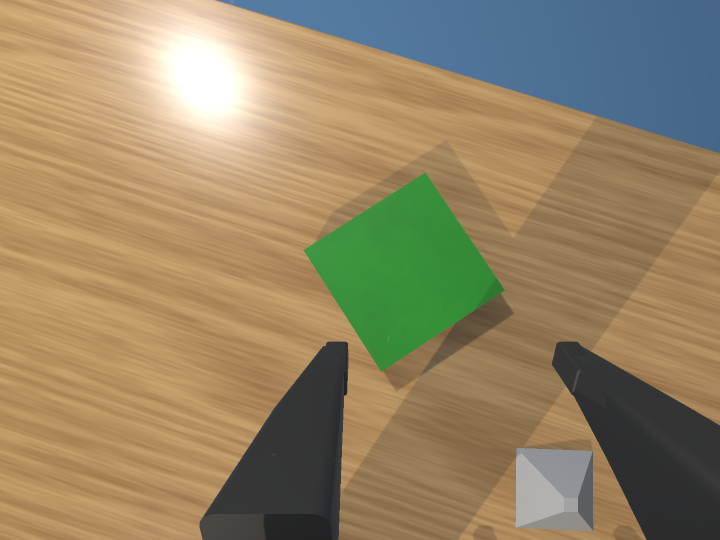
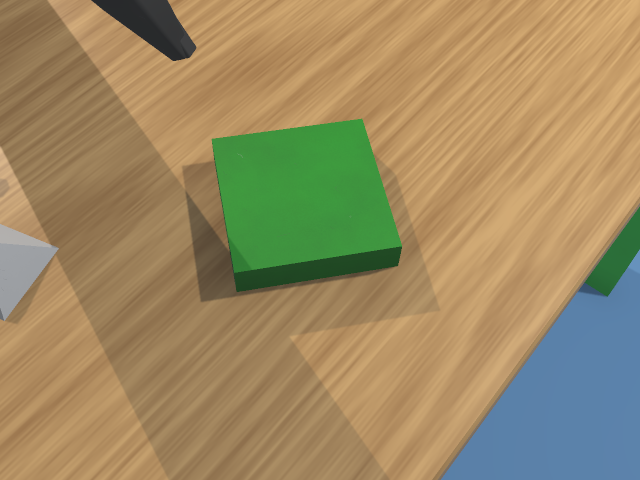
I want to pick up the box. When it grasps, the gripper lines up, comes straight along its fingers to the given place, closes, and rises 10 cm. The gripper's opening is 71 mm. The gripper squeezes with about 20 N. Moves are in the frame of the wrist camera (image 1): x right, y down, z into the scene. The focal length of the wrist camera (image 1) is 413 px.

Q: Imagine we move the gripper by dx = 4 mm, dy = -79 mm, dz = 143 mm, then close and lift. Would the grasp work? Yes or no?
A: No

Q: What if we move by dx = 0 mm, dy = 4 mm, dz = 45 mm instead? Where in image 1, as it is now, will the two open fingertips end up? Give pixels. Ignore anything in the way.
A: (351, 341) and (507, 341)

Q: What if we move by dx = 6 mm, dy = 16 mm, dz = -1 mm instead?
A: (366, 400) and (573, 400)
